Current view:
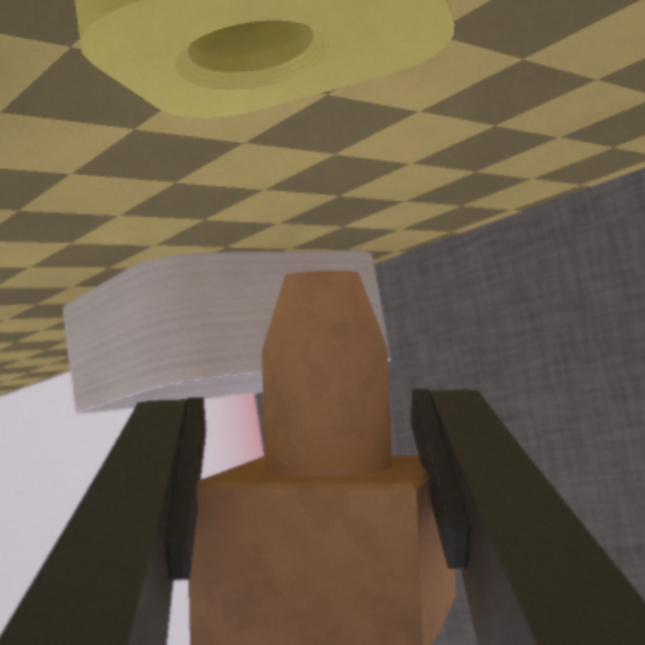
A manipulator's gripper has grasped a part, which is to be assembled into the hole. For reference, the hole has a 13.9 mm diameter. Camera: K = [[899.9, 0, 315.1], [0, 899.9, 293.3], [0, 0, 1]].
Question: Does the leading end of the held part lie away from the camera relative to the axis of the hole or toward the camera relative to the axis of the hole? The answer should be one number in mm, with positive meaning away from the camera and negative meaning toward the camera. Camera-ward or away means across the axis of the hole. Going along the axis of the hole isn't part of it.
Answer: 1.6
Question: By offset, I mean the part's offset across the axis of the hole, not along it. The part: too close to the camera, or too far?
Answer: Too far
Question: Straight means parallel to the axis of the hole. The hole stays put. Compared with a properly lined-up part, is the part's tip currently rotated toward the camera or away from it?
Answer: The tip is rotated 6° toward the camera.
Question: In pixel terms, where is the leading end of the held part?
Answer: [321, 274]
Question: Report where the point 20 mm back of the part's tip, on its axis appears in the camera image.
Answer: [328, 463]
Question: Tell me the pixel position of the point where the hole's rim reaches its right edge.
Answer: [315, 47]
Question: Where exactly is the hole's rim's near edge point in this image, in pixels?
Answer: [247, 29]
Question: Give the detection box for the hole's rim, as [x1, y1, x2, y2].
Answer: [189, 27, 315, 84]
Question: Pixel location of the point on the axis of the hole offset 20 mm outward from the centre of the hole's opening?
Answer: [281, 234]
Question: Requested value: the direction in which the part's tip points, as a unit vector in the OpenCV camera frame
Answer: [-0.03, -1.00, 0.06]
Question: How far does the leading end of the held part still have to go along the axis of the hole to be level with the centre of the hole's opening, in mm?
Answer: 24.6 mm
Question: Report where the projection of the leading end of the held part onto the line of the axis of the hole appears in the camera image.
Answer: [288, 276]
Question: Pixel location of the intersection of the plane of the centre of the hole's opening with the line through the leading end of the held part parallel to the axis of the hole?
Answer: [285, 58]
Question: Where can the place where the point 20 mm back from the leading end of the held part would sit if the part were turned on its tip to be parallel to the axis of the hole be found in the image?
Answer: [353, 462]
